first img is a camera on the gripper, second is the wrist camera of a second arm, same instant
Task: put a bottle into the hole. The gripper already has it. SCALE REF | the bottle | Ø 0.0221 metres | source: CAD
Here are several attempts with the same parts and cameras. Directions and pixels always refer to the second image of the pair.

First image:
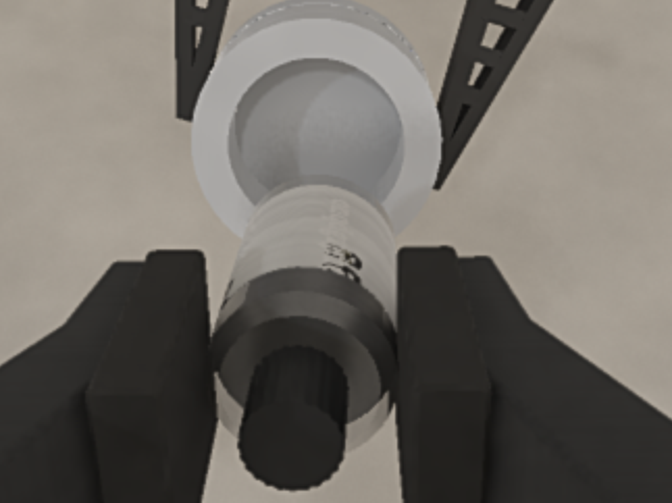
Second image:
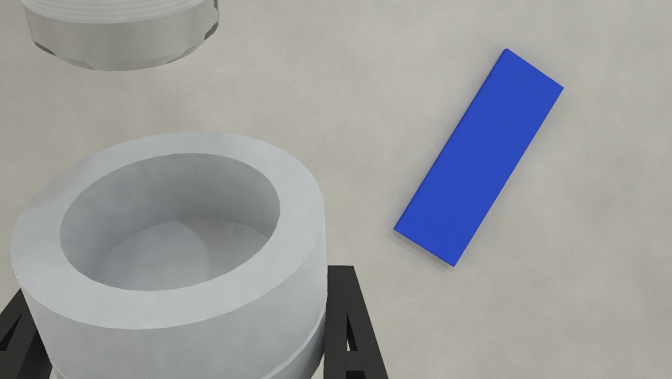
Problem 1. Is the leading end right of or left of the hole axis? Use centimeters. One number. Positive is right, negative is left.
-0.07
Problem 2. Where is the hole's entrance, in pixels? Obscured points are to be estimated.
[172, 214]
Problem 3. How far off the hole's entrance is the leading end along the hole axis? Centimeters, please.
2.17 cm

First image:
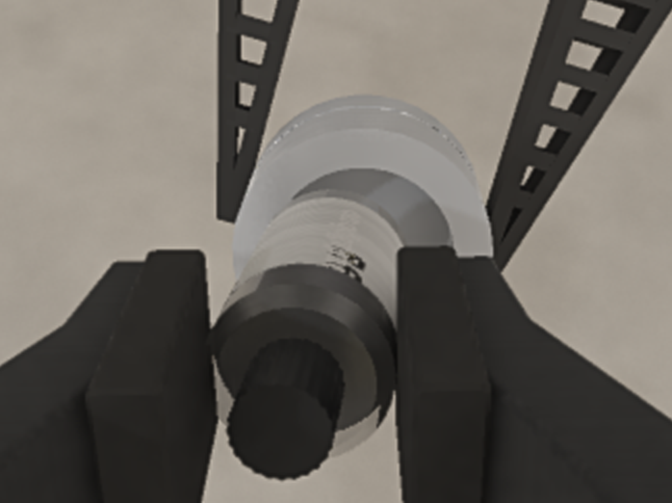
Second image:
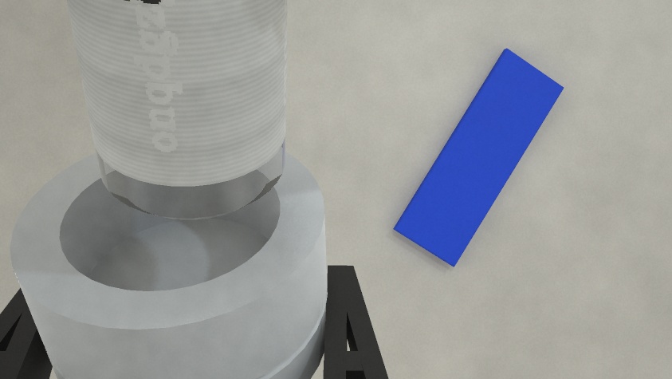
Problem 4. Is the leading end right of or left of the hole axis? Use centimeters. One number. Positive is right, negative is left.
0.38
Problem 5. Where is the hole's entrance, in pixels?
[172, 214]
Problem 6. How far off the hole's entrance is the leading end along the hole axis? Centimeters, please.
0.80 cm
